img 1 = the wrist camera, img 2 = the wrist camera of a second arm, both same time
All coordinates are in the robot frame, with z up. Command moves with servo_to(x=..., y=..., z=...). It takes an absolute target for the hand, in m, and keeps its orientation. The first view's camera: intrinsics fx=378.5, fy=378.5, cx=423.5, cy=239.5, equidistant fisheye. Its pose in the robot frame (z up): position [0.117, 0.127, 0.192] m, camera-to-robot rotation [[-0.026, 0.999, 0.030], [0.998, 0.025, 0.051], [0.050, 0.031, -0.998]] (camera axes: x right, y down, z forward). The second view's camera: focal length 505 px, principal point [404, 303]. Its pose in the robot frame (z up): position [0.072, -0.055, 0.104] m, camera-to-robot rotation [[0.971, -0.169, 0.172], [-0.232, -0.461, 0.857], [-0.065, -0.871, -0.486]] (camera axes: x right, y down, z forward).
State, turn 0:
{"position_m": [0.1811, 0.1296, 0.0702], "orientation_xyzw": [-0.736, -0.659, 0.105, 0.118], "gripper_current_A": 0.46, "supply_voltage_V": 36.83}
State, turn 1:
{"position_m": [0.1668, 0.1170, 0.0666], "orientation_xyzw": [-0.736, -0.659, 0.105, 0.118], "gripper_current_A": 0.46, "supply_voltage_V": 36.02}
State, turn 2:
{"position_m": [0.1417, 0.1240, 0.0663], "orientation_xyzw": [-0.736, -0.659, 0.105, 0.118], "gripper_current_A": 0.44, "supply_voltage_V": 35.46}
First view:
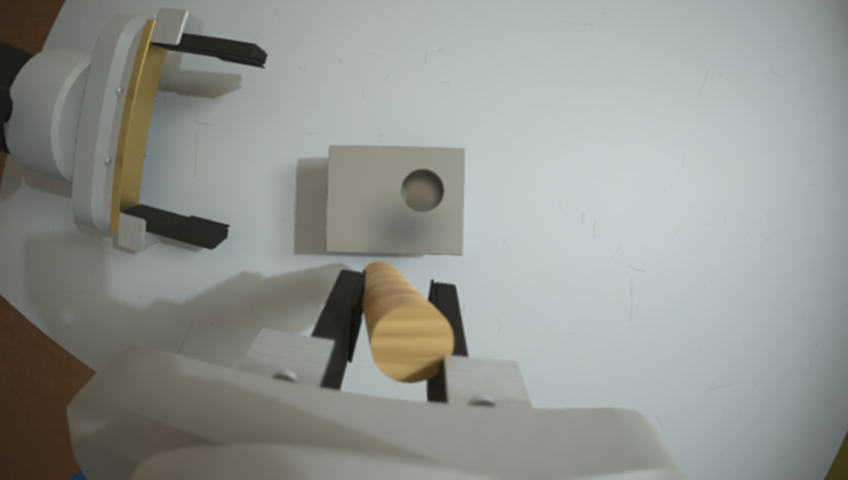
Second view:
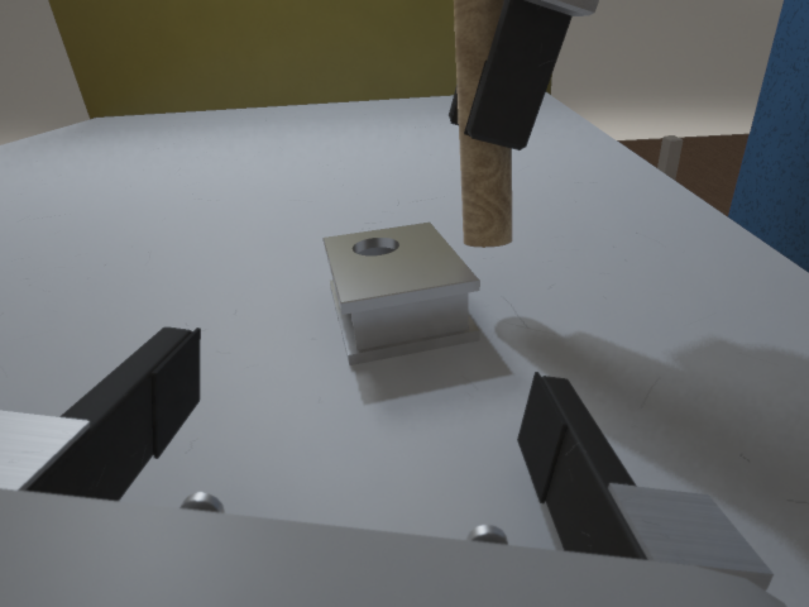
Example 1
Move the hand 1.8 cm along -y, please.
servo_to(x=0.1417, y=0.1060, z=0.0663)
